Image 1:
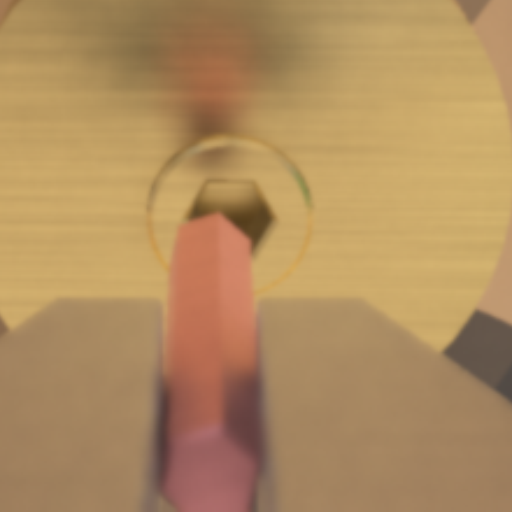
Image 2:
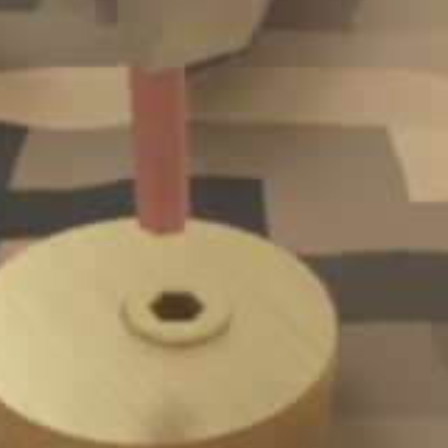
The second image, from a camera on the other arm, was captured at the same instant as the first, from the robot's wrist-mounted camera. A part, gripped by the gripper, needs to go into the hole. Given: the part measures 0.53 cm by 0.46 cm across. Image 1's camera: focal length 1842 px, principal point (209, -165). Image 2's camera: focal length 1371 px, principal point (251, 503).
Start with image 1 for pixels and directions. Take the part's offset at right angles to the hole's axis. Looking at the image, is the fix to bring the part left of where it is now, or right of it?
The fix is to bring it right.
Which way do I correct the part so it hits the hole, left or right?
right
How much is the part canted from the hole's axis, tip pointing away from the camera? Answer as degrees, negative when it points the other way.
1
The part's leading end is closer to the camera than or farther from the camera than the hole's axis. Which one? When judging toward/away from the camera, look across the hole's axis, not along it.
Closer
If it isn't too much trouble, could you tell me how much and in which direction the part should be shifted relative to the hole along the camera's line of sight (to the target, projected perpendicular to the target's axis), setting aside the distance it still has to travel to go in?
2.1 mm away from the camera
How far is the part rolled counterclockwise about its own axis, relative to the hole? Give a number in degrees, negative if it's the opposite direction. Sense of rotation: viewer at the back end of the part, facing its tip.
18
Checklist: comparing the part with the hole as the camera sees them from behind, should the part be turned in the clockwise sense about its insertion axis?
Yes
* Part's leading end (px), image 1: (209, 250)
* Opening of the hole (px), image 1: (230, 220)
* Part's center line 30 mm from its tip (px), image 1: (210, 471)
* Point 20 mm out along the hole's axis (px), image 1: (233, 337)
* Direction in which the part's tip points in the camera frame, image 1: [0.00, -0.12, 0.99]
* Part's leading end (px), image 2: (163, 224)
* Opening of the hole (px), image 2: (176, 304)
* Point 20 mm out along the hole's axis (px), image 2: (172, 134)
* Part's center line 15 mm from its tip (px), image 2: (157, 84)
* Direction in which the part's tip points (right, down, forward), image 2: [-0.01, 0.71, 0.71]
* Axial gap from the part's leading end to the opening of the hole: 11.4 mm
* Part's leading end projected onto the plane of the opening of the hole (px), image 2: (166, 317)
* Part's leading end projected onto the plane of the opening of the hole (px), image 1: (209, 191)
